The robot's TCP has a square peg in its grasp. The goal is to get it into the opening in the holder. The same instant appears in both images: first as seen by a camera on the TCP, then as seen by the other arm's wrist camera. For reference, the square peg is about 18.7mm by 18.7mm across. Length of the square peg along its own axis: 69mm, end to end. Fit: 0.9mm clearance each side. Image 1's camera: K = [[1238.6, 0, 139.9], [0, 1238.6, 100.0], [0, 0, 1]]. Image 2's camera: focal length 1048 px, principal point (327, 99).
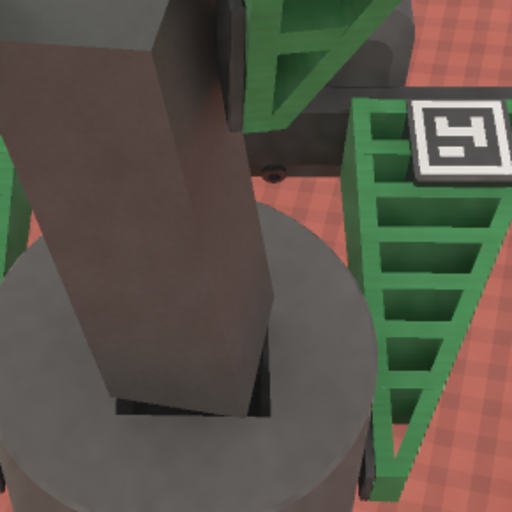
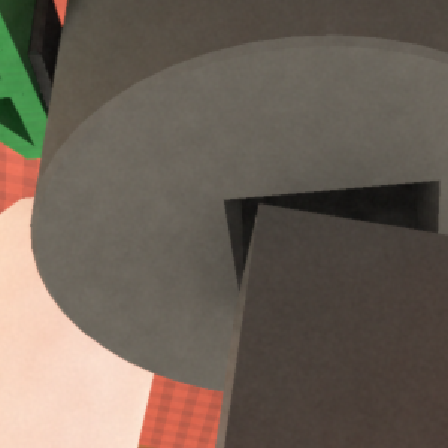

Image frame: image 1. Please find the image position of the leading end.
(193, 345)
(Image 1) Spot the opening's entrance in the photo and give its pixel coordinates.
(193, 348)
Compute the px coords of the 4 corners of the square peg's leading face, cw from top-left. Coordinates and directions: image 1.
(146, 280), (274, 296), (246, 418), (110, 396)
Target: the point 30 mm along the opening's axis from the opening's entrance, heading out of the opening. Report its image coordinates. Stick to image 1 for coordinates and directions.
(191, 215)
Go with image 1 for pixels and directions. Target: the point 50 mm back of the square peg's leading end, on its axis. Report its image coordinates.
(121, 104)
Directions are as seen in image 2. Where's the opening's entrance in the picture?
(336, 257)
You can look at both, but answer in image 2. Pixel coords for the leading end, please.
(338, 277)
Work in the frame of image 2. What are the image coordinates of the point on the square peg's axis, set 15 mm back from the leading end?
(328, 412)
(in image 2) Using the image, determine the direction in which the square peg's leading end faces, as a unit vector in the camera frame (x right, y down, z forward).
[0.06, -0.70, 0.71]
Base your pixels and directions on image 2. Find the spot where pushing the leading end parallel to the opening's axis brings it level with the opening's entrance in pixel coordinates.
(336, 262)
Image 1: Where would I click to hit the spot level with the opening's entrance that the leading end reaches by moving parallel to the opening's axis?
(193, 353)
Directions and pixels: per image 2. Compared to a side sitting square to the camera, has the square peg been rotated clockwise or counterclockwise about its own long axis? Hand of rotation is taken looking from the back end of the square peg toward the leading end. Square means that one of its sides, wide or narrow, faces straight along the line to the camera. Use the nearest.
clockwise
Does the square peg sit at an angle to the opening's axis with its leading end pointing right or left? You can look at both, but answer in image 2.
right
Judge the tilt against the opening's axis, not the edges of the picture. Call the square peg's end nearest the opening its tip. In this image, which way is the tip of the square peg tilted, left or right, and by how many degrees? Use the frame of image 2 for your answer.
Right, 8 degrees
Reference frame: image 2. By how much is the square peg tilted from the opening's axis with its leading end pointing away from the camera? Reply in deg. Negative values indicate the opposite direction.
-1
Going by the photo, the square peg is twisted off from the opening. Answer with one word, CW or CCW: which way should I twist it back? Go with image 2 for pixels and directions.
CCW
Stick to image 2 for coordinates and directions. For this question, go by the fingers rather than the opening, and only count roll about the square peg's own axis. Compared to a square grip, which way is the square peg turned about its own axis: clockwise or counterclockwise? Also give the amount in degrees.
clockwise, 20°
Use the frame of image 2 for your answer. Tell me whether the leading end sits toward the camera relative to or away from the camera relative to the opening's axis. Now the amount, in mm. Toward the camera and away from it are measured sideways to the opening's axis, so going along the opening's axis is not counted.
away, 0.8 mm
